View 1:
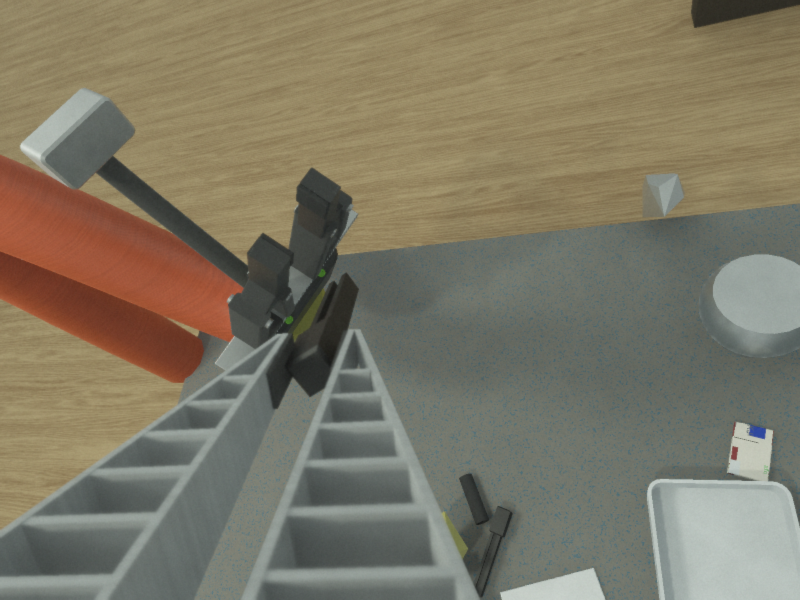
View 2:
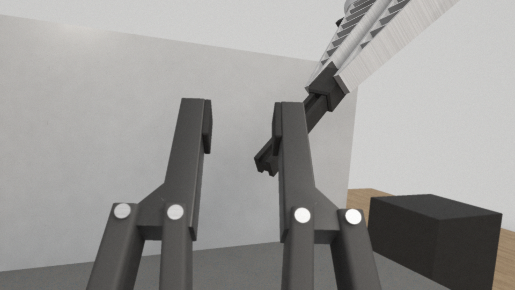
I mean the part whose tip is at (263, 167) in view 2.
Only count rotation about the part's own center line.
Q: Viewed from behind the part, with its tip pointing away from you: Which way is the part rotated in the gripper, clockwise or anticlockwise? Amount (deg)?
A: Anticlockwise, 29 deg
